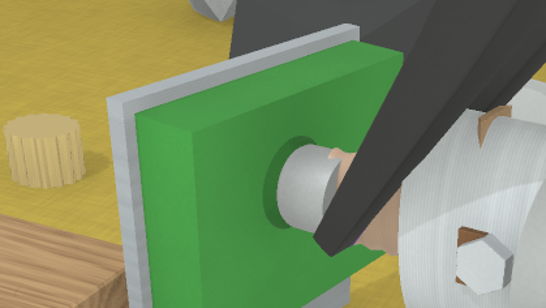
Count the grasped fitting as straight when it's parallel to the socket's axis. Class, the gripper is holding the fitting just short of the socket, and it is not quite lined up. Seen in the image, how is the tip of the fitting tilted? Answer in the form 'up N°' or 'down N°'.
down 4°
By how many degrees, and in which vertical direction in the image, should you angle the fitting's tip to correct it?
4° up
